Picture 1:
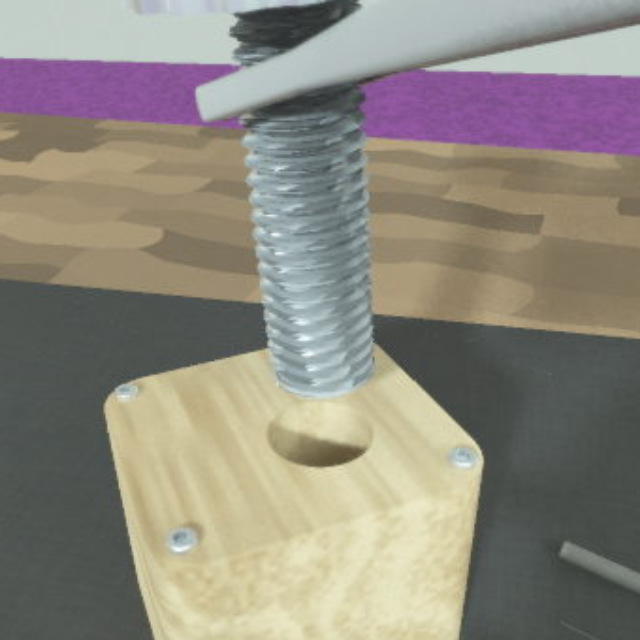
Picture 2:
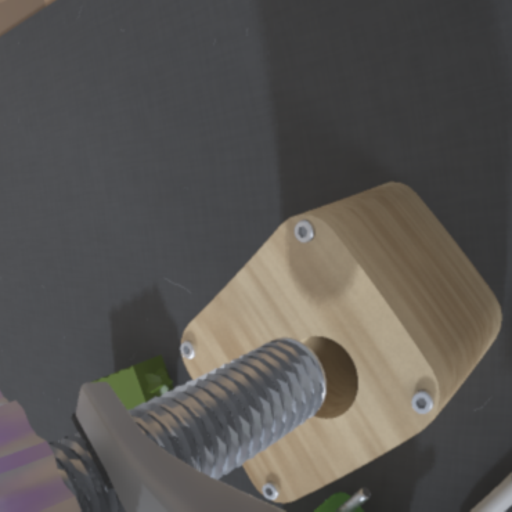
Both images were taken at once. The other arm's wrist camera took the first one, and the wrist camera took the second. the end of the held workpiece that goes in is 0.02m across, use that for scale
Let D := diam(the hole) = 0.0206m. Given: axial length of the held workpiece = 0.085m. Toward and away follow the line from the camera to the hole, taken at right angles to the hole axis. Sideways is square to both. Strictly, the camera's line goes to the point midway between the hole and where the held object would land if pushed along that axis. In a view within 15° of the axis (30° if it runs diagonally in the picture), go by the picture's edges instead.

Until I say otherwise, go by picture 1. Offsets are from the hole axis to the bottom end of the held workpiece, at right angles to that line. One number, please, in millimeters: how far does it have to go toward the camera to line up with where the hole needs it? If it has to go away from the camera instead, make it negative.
+4.4 mm

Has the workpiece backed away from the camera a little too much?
Yes

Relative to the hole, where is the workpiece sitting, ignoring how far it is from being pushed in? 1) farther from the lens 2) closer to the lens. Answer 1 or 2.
1

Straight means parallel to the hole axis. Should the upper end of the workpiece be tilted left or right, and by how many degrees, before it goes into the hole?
Right, 3 degrees

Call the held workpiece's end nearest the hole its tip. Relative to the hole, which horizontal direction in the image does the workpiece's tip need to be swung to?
Left

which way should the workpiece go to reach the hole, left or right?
left
